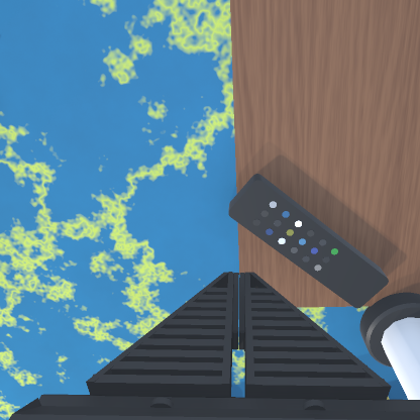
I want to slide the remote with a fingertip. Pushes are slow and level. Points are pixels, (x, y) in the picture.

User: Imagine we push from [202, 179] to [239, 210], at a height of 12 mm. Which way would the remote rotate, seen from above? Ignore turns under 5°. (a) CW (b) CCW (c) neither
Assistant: c
